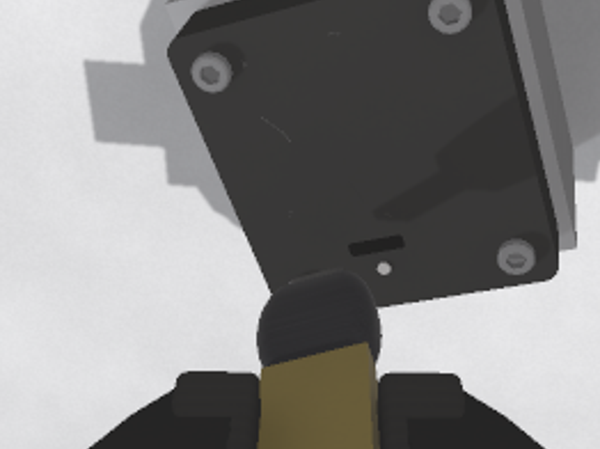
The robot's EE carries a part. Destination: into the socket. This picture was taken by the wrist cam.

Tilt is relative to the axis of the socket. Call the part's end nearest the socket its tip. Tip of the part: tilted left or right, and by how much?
Left by 8.1°

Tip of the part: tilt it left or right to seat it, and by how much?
Right by 8.1°

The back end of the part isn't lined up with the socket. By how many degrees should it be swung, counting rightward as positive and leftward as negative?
-8.1°

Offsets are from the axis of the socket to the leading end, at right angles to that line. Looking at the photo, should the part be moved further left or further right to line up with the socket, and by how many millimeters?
Further right, 6.8 mm

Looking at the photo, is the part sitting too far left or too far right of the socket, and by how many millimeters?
Too far left, 6.8 mm

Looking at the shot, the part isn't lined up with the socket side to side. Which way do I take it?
Right

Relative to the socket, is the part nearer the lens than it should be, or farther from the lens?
Farther

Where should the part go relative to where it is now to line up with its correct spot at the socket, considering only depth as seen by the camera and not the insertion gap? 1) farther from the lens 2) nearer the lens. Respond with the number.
2

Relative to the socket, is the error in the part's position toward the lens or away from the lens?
Away from the lens

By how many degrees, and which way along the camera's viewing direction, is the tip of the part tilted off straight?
11.0° away from the camera

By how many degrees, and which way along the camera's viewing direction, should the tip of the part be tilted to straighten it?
11.0° toward the camera
